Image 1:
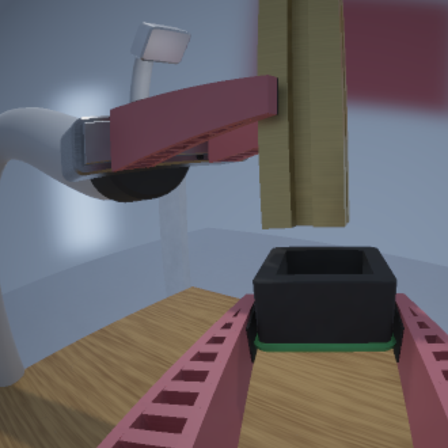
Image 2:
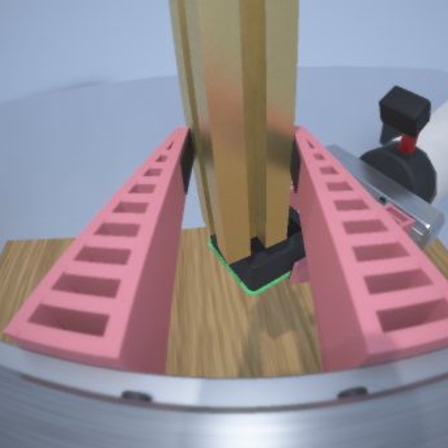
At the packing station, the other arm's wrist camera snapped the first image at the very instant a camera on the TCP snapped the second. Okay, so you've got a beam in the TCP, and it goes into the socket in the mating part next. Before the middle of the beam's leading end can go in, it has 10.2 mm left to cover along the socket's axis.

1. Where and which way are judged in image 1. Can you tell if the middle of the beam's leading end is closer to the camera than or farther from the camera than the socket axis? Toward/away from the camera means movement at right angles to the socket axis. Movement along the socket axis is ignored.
Farther
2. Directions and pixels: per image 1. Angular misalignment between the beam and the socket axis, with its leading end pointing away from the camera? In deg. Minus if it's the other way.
-5
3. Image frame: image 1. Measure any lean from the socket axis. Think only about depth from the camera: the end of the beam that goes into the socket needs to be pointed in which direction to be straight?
Away from the camera
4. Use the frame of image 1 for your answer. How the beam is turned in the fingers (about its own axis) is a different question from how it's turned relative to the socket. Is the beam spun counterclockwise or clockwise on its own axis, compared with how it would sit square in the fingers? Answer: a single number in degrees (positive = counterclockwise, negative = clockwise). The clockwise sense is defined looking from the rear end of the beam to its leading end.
26
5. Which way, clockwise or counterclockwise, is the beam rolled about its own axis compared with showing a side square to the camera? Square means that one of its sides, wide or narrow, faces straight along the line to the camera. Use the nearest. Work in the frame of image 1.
Clockwise
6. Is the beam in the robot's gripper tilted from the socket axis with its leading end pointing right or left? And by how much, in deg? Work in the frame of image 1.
Right, 1°
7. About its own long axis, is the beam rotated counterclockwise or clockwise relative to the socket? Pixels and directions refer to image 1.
Clockwise
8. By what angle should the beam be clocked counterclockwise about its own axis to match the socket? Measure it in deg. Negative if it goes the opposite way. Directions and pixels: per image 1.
7
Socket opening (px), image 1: (324, 260)
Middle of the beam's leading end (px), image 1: (309, 224)
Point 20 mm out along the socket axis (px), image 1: (324, 204)
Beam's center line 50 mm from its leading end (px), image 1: (306, 103)
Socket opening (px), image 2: (263, 223)
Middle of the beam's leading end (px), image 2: (243, 229)
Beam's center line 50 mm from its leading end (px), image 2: (237, 143)
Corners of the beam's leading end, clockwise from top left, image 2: (203, 220), (255, 200), (286, 238), (228, 264)
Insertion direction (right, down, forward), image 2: [-0.03, 0.83, 0.56]
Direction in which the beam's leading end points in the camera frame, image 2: [0.03, 0.79, 0.61]
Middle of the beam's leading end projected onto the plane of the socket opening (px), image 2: (242, 243)
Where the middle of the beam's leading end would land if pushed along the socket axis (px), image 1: (310, 249)
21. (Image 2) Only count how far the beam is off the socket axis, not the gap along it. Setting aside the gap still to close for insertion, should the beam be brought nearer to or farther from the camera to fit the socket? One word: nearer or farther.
farther
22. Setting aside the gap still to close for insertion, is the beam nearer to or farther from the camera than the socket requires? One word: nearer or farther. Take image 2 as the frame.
nearer
